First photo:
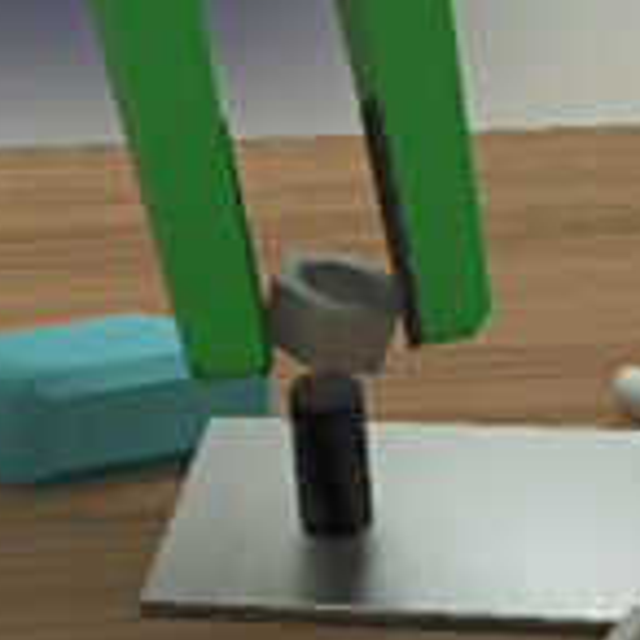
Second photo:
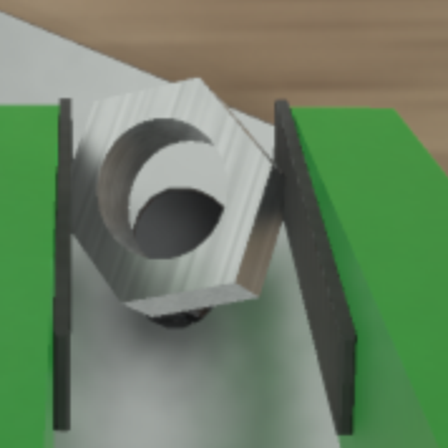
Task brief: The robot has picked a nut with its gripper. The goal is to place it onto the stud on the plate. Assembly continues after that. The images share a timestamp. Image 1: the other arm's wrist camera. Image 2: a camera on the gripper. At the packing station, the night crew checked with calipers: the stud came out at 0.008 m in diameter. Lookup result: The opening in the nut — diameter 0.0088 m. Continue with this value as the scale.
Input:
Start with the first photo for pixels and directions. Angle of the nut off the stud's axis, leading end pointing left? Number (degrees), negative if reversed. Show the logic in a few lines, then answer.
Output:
Leading end at (323, 341)
10 mm back along its center line: (349, 253)
If it were straight, that would be at (315, 254)
The difference has a component of 33.8 px right
At about 10.23 px/mm, that's 33.8 / 10.23 = 3.3 mm
Its tail end leans asin(3.3 / 10) = 19° that way, so its leading end points left
Answer: 19
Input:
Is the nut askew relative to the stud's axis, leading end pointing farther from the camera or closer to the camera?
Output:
Closer
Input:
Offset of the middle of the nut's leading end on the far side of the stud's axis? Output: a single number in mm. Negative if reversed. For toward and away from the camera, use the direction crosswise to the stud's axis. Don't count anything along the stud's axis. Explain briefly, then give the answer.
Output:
Leading end at (323, 341), stud at (325, 388)
Gap along the axis ≈ 6.3 mm
Pushed straight on, it lands at (328, 394)
Its miss has a component of 6.2 px closer to the camera
Scale that way ≈ 5.18 px/mm
Offset = 6.2 / 5.18 = 1.2 mm
Answer: -1.2
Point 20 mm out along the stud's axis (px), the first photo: (309, 215)
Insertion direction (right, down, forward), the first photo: [0.10, 0.84, 0.54]
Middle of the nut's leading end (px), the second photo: (189, 207)
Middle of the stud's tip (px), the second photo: (185, 242)
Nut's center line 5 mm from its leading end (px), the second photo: (169, 192)
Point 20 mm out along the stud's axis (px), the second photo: (206, 184)
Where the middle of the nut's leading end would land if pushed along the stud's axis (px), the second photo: (184, 224)
